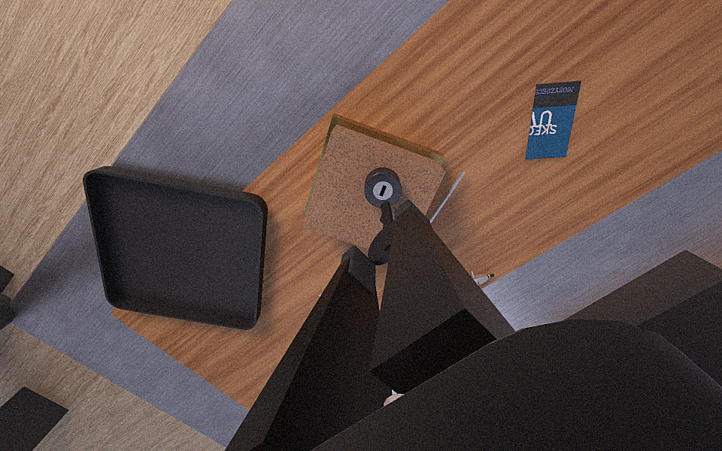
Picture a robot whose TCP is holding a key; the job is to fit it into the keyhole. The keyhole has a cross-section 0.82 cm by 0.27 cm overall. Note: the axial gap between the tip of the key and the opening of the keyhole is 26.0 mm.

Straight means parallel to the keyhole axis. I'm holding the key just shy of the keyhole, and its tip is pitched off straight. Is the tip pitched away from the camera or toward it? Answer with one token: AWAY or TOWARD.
TOWARD
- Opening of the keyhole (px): (382,190)
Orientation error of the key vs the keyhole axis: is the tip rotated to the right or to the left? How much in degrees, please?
Left, 0.9°
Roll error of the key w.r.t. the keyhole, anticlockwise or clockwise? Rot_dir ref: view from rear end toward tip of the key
Clockwise
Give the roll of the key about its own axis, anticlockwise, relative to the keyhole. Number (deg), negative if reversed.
-26.1
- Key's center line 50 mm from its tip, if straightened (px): (387,241)
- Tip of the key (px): (384,204)
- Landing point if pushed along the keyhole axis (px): (382,190)
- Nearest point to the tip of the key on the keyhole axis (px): (384,204)
